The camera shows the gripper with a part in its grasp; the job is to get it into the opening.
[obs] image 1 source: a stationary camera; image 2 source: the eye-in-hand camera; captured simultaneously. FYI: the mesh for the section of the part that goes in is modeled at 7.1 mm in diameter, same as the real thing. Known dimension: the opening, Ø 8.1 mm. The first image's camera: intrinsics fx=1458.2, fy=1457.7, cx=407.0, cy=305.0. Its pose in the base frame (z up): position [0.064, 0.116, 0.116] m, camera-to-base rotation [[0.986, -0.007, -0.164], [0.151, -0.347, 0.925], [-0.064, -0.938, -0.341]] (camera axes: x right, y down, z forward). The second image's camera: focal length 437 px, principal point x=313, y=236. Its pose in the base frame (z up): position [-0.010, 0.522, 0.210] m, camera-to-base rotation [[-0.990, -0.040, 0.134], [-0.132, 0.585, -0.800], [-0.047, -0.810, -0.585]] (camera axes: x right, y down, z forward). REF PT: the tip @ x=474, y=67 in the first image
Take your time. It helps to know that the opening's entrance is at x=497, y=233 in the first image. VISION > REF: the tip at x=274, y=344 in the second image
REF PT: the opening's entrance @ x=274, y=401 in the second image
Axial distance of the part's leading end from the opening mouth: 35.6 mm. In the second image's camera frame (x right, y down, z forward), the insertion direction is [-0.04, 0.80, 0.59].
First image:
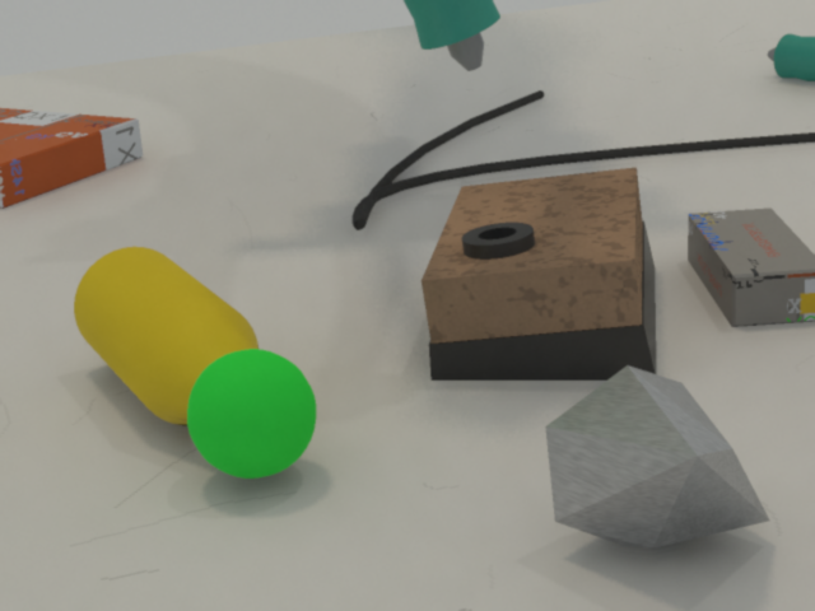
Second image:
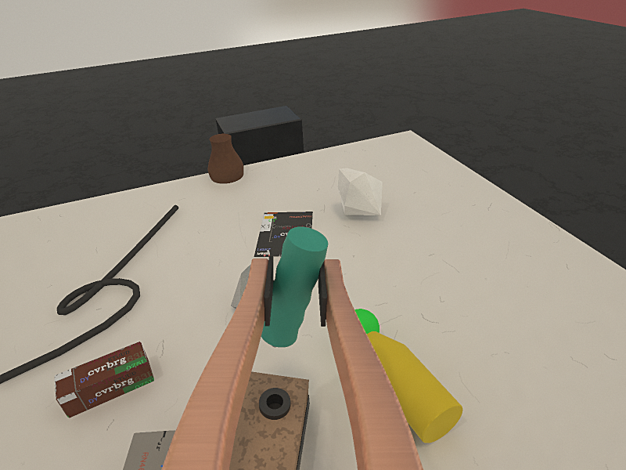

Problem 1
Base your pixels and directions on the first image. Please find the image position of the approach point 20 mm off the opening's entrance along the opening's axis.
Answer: x=484, y=139

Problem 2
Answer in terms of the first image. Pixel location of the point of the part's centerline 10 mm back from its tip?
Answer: x=456, y=20

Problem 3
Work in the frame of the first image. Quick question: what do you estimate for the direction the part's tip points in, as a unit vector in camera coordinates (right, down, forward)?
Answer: [0.37, 0.86, 0.36]

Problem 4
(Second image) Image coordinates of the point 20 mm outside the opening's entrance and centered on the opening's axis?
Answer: x=274, y=375

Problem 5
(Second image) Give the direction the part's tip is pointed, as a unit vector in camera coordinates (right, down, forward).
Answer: [-0.26, 0.81, 0.53]

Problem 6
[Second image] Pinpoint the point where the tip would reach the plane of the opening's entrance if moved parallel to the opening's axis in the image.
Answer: x=275, y=392

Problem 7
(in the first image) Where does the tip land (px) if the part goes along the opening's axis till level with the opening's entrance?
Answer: x=498, y=239

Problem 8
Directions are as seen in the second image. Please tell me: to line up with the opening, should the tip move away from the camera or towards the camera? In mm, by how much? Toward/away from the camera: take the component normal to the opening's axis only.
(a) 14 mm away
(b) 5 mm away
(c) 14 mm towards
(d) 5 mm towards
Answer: d

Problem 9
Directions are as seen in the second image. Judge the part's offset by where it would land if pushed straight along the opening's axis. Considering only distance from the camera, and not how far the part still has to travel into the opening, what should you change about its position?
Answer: Move it closer to the camera

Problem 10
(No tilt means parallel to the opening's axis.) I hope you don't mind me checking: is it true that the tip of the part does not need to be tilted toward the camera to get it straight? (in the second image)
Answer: Yes

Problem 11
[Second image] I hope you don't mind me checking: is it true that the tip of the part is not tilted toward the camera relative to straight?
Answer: No

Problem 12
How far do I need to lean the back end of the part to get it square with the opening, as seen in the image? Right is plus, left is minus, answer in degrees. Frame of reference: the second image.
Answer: -13°

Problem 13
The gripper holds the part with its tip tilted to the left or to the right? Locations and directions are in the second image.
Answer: The tip is tilted to the left.

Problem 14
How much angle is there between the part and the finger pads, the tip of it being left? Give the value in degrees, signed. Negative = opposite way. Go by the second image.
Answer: 13
